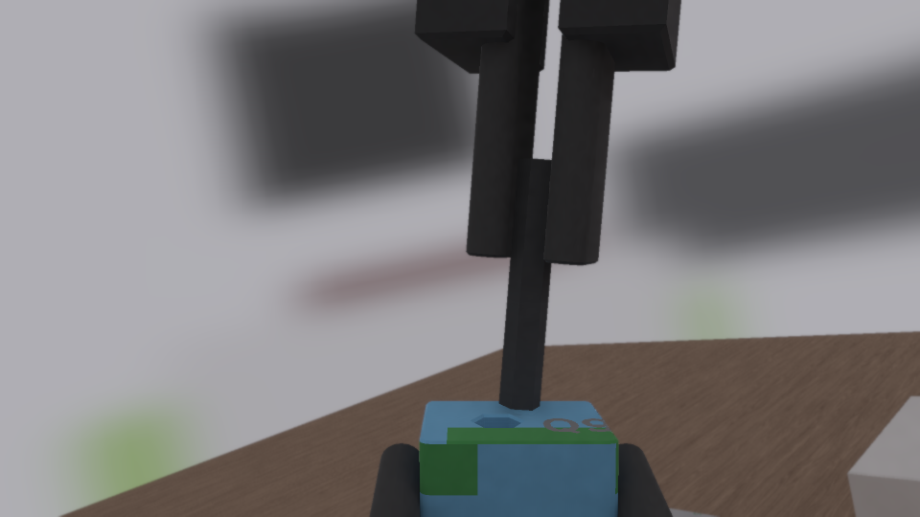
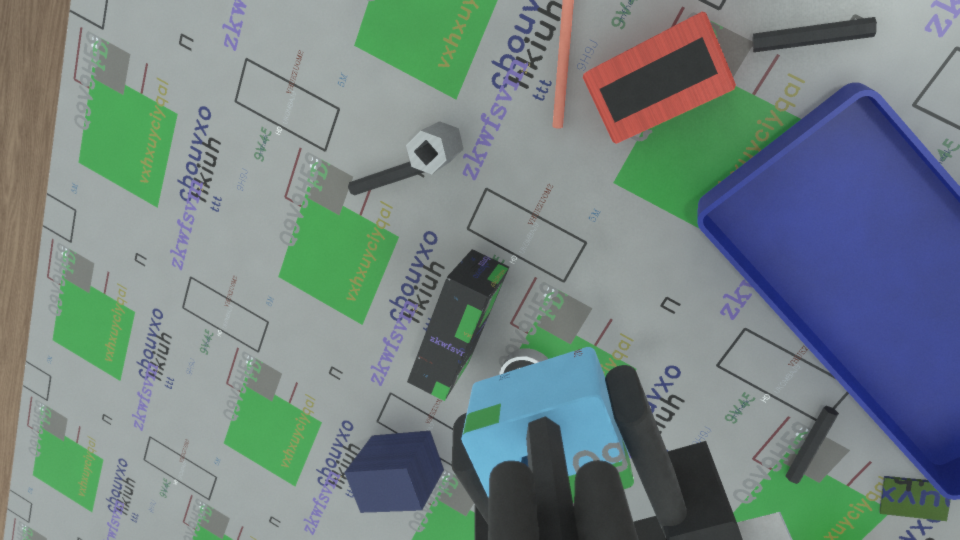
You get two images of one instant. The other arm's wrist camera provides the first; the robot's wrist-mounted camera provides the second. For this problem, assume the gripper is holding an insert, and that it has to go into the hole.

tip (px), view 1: [519, 404]
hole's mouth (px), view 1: [497, 420]
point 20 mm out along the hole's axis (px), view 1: [497, 314]
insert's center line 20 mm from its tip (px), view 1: [527, 306]
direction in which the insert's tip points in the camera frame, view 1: [-0.07, 1.00, 0.05]
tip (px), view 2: [542, 432]
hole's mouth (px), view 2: [537, 469]
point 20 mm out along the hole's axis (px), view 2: [535, 528]
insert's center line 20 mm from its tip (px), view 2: [549, 485]
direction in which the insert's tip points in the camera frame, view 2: [0.02, -0.31, 0.95]
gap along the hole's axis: 0.5 mm
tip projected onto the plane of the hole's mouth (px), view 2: [542, 431]
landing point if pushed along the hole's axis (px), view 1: [519, 407]
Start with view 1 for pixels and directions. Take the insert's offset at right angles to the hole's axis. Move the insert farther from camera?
No
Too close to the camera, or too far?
Too far.
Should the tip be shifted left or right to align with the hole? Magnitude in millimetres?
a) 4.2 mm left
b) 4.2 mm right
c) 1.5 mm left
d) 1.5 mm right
a
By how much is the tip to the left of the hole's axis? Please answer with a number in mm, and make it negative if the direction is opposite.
-4.2
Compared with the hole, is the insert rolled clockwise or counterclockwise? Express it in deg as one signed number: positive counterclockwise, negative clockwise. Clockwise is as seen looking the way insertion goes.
2
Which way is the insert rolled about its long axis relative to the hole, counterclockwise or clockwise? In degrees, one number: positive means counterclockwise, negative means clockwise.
2
